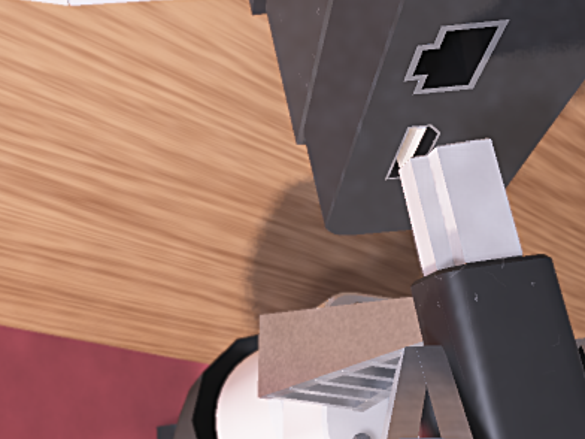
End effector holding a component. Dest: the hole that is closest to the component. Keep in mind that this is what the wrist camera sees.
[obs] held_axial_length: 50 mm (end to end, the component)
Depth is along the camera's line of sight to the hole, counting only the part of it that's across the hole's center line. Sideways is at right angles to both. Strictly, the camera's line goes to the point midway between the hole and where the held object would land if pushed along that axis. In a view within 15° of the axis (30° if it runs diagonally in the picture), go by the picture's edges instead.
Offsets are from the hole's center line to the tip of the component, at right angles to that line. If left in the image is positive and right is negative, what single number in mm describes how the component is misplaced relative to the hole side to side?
+5.5 mm

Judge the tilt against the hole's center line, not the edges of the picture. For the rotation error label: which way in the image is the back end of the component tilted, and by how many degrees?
Left, 5°

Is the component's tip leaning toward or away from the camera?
It's leaning toward the camera.

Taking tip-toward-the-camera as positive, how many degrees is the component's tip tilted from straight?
16 degrees
